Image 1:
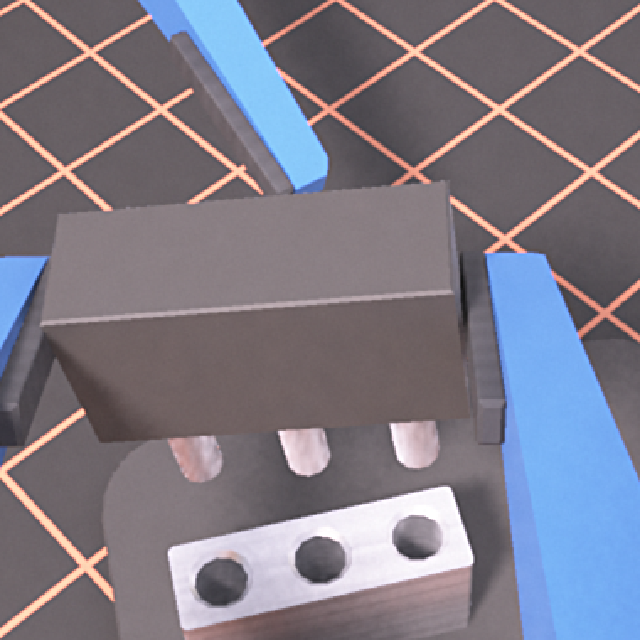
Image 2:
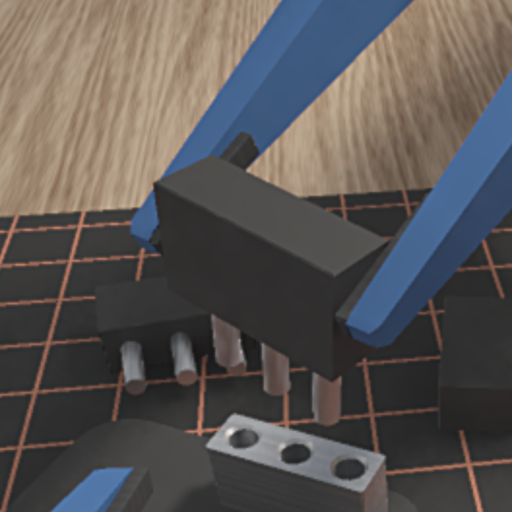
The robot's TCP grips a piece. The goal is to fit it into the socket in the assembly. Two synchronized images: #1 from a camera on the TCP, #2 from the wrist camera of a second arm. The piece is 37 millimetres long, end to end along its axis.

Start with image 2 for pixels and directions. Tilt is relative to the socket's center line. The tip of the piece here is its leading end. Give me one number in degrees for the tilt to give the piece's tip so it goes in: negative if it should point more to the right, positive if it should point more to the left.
-5°
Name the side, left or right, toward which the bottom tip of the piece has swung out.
left
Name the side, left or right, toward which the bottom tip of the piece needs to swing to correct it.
right
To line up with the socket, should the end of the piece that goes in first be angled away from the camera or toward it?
toward
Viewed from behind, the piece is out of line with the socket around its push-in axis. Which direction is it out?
Clockwise
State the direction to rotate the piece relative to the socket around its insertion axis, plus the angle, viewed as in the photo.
counterclockwise, 13°
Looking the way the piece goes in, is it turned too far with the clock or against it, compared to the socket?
With it
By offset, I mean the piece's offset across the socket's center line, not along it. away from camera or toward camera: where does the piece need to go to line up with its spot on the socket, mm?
away from camera, 1.9 mm
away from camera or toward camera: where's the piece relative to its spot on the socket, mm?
toward camera, 1.9 mm
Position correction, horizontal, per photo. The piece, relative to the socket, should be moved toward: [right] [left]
Right
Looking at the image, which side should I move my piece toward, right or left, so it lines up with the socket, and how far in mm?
Right, 1.6 mm
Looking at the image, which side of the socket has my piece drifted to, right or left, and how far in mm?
Left, 1.6 mm
